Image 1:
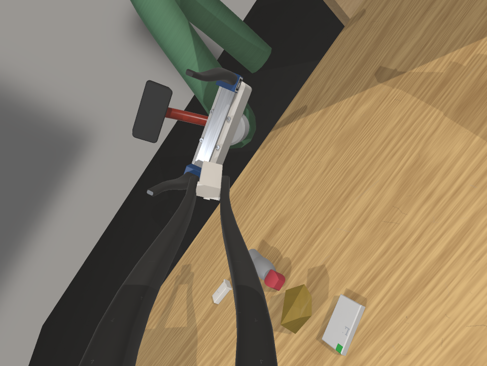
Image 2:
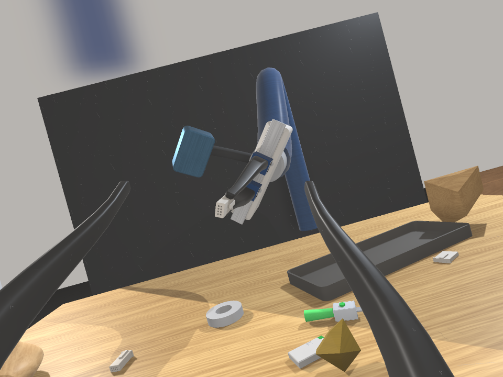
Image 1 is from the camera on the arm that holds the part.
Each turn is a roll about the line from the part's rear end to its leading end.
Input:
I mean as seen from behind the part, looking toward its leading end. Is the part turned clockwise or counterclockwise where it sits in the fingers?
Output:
Clockwise
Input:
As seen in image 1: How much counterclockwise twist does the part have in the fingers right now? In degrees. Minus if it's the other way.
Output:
-15.4
